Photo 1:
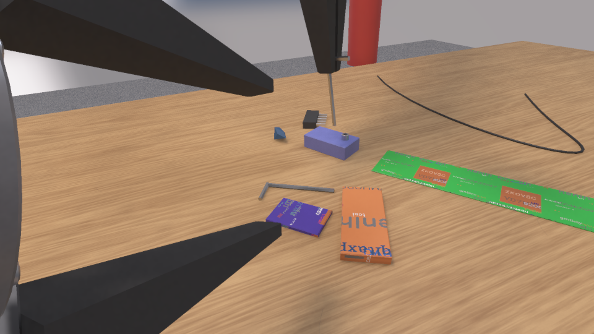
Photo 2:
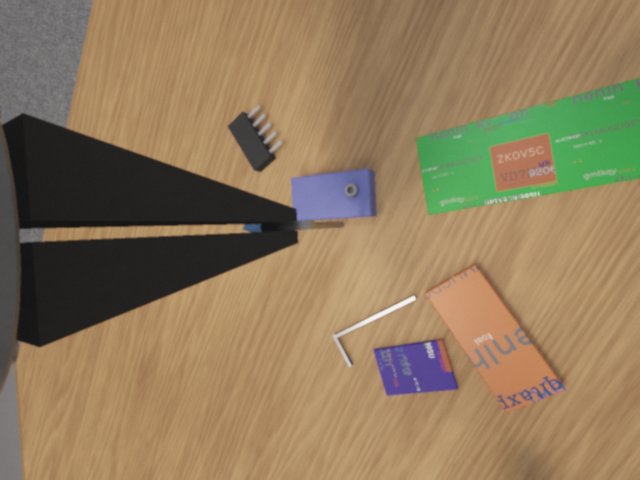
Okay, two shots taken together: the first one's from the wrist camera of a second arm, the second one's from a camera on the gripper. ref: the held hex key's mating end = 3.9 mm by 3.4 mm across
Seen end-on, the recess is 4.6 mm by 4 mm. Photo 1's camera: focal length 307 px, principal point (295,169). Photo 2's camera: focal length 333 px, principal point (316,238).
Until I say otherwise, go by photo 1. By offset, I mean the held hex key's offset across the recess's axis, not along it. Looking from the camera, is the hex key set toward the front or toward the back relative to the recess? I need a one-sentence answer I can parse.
It is set toward the front.
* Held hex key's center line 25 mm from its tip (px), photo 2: (317,225)
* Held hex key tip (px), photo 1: (334,125)
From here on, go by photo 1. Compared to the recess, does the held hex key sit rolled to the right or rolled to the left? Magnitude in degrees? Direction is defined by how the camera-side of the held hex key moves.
Hard to tell from this view: somewhere between 22° left and 14° right. I'd look again from closer, or from another side.
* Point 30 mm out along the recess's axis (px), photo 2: (332,185)
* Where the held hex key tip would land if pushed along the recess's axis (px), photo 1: (334,141)
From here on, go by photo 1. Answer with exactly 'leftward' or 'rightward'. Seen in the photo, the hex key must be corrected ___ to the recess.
rightward
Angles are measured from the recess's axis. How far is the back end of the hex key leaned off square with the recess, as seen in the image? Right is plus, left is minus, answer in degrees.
-7°
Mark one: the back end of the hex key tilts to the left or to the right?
left
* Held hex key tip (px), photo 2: (341,224)
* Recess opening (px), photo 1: (345,134)
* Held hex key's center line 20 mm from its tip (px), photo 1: (332,105)
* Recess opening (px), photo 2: (350,190)
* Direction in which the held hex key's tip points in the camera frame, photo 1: [0.15, 0.89, 0.43]
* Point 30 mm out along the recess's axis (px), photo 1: (346,106)
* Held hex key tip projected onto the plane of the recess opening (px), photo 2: (351,223)
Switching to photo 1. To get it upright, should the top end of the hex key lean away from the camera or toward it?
toward
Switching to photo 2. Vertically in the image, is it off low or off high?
Low
